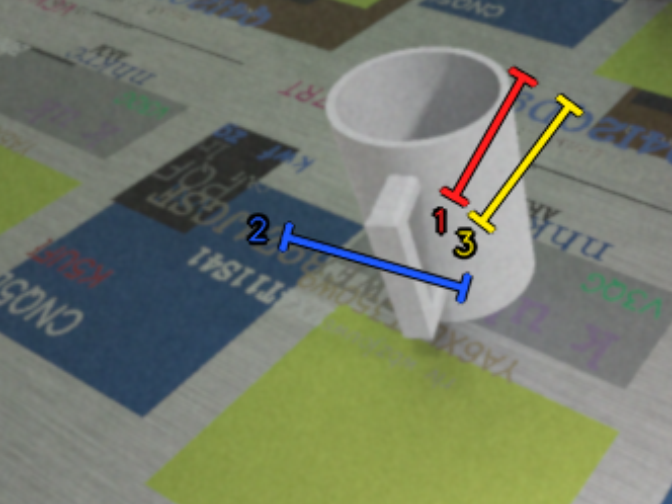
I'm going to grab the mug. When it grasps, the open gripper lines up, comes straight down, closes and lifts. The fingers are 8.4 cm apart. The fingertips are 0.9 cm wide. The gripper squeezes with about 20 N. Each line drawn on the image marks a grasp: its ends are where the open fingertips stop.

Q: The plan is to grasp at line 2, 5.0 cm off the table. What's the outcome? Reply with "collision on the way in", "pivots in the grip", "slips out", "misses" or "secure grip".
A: secure grip
